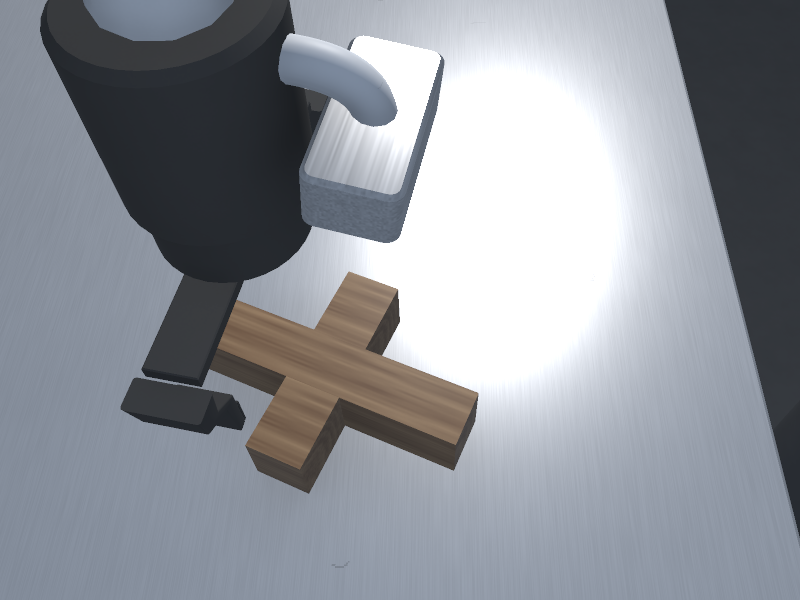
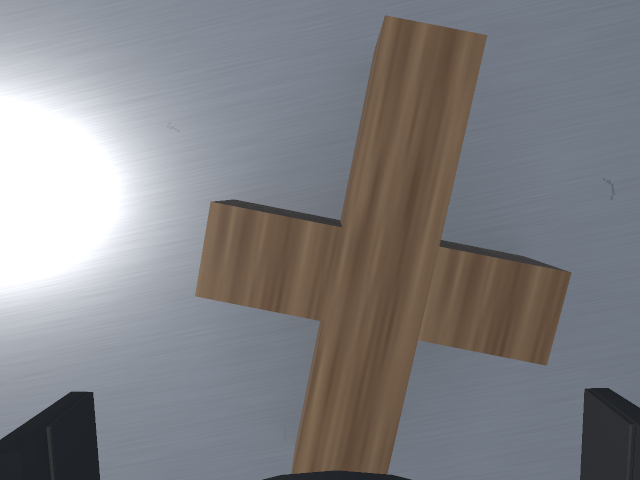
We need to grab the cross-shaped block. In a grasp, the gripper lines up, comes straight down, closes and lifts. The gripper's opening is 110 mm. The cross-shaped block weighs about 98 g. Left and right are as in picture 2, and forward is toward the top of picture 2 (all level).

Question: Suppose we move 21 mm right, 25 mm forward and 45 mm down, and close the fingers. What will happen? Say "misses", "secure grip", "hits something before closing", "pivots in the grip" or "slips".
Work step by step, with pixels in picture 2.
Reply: Open fingertips: (231, 289) and (575, 285)
Their height above the table: 7 mm
Way in: a finger hits the cross-shaped block at (212, 299).
Answer: hits something before closing

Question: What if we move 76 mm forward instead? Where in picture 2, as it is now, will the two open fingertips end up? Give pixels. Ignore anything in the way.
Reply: (77, 101) and (605, 88)

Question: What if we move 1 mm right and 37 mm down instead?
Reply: (162, 372) and (516, 369)

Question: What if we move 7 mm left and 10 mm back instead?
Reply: (70, 477) and (547, 477)
